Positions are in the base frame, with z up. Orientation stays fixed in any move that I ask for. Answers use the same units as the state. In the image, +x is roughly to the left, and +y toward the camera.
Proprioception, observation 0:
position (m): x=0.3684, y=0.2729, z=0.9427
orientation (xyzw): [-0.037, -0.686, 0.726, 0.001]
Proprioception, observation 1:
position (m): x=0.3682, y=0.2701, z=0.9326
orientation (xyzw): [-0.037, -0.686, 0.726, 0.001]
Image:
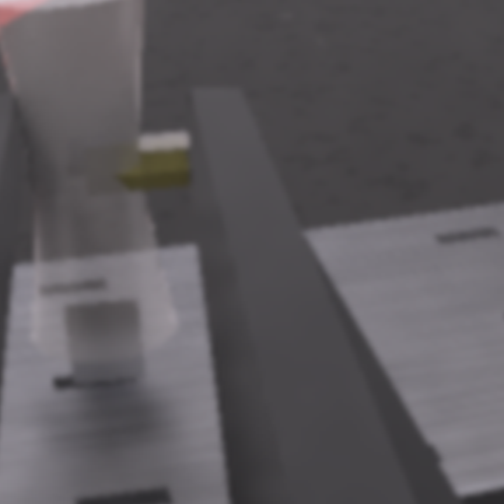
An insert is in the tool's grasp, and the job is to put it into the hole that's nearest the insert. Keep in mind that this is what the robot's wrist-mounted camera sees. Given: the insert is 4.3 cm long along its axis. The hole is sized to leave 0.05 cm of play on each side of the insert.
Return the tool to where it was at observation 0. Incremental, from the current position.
x=0.0002, y=0.0028, z=0.0101
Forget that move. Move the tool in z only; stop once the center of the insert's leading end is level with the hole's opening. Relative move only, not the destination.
x=0.0000, y=0.0000, z=-0.0007
